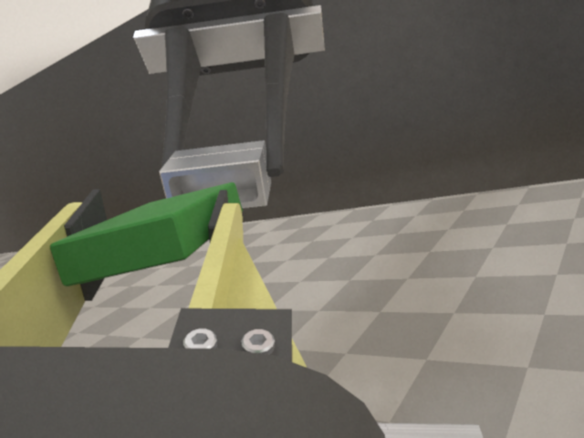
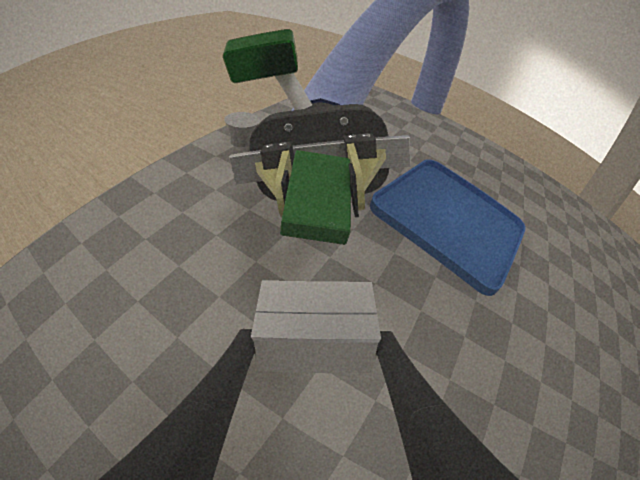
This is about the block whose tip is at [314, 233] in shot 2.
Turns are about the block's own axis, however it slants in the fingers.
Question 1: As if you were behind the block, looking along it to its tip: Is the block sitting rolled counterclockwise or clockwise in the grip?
Counterclockwise
